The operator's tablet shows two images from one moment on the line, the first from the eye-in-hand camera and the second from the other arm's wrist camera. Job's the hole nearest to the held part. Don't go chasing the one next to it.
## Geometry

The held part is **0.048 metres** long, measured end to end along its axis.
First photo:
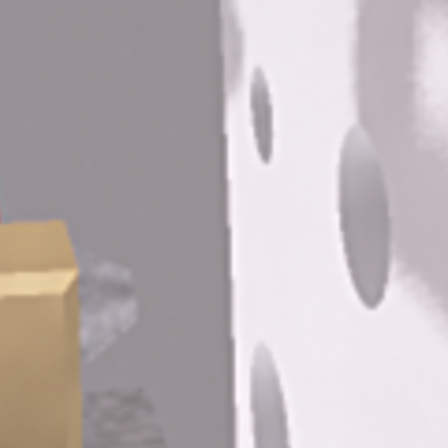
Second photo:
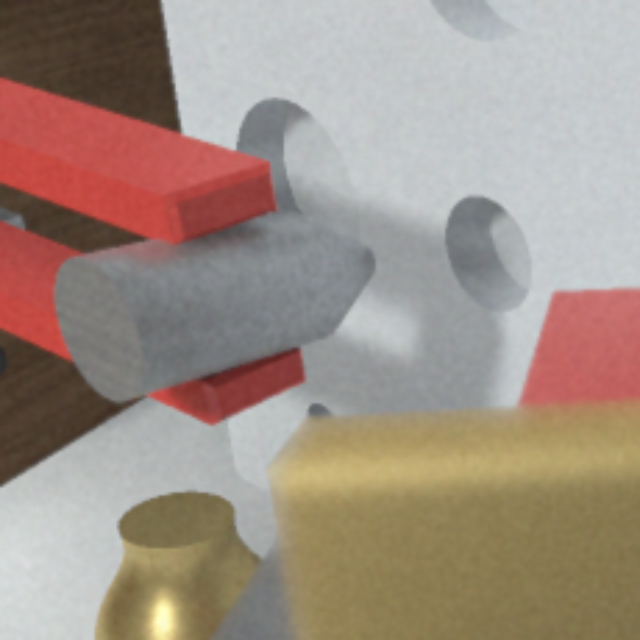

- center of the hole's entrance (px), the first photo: (362,217)
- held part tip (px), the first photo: (131,296)
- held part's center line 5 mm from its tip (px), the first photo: (89,302)
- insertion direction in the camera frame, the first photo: [0.99, -0.10, 0.03]
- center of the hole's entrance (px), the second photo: (487,255)
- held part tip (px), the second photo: (363,259)
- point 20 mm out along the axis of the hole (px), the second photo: (407,284)
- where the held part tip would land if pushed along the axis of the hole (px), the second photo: (482,219)
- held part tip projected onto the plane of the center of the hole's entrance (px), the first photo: (365,272)

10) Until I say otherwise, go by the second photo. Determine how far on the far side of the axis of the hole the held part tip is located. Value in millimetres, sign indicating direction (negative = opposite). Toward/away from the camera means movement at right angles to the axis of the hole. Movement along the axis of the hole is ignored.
-2.1

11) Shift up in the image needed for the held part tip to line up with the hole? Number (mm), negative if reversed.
-6.4

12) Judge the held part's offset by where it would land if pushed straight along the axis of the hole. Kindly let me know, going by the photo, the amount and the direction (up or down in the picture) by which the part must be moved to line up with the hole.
Down, 6.4 mm

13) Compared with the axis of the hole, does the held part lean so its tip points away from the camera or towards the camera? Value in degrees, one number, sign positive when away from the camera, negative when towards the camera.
+0.8
